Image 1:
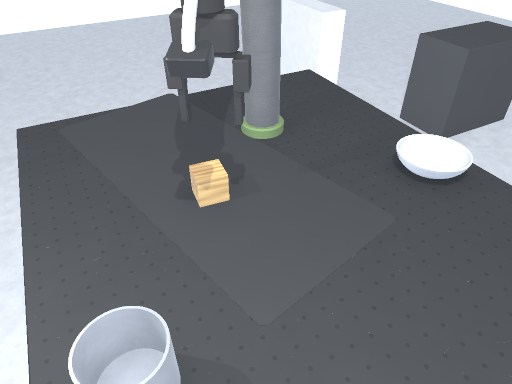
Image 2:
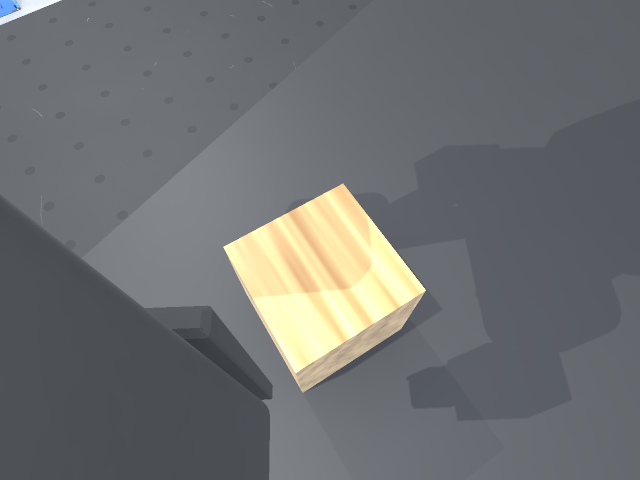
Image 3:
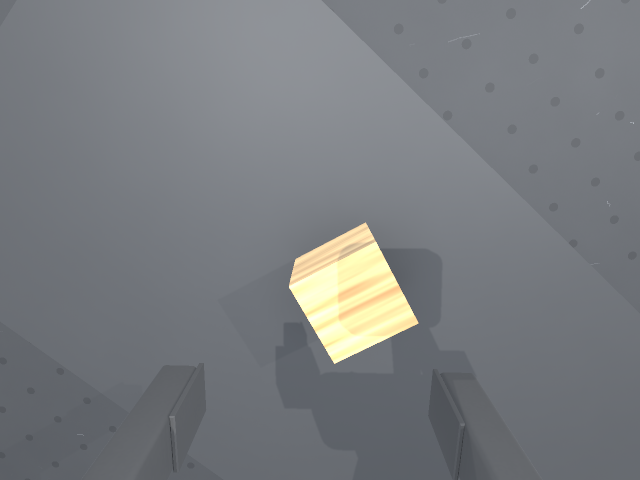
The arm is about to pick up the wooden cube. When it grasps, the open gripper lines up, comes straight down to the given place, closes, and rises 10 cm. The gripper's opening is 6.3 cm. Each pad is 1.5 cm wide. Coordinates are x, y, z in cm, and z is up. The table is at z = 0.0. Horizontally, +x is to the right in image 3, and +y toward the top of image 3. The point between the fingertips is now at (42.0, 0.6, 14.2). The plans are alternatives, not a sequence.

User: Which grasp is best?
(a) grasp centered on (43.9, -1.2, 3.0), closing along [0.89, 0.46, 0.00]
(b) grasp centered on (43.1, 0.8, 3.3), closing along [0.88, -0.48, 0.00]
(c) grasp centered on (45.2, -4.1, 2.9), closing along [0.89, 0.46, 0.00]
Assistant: (a)

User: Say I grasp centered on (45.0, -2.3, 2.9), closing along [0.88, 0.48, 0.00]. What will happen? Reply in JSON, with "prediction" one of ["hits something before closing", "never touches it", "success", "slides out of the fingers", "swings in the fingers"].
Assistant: {"prediction": "success"}

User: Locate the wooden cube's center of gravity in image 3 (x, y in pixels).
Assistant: (351, 288)

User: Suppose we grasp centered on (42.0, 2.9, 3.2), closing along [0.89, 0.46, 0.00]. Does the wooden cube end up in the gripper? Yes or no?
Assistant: No

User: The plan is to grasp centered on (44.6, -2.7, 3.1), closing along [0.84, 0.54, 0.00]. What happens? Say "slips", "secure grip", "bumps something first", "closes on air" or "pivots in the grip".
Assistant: secure grip

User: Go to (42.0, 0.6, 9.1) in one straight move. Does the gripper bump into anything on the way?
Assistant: No.

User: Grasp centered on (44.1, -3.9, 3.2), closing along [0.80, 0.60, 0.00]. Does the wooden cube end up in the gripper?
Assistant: No.

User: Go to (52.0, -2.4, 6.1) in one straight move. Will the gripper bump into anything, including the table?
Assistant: No.

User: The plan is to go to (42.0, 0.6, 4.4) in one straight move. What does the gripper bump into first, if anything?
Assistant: The wooden cube

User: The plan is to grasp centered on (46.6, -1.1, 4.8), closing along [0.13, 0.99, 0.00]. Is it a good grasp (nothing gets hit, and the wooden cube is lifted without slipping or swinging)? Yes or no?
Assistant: No

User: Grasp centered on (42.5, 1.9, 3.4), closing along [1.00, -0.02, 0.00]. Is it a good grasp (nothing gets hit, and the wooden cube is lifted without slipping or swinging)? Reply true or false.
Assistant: false

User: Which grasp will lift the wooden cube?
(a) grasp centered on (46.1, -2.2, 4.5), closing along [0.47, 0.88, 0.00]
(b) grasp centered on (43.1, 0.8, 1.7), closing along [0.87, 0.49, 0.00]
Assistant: (b)

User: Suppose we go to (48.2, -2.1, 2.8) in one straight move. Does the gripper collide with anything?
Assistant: Yes

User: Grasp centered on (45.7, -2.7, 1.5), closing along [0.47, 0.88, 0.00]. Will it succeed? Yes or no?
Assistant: No
